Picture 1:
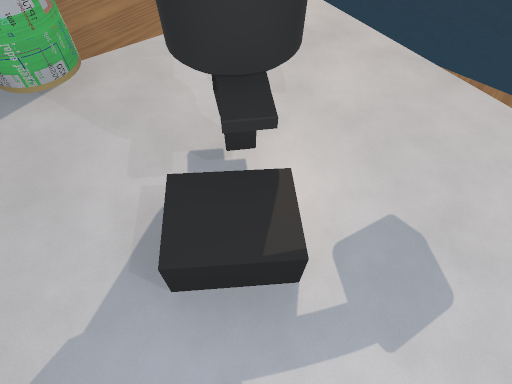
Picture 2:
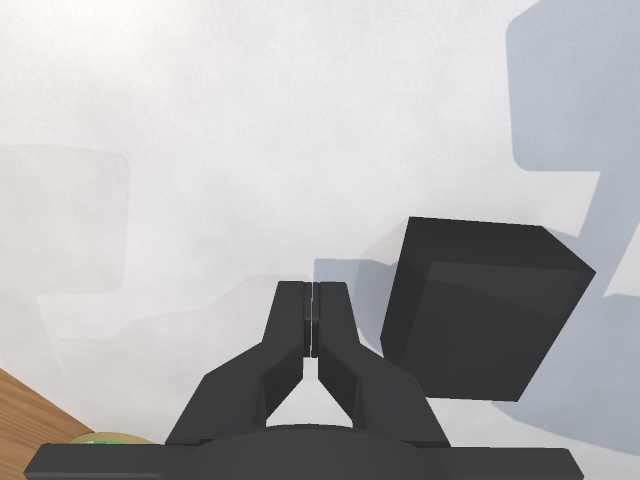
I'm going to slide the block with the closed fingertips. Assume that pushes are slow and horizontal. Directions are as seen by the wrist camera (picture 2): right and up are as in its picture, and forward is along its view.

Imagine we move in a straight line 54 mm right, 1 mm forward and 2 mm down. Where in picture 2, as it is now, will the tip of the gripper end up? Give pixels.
(465, 305)

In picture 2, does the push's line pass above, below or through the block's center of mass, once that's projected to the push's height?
Above it

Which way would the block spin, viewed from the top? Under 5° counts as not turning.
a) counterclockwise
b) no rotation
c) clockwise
c
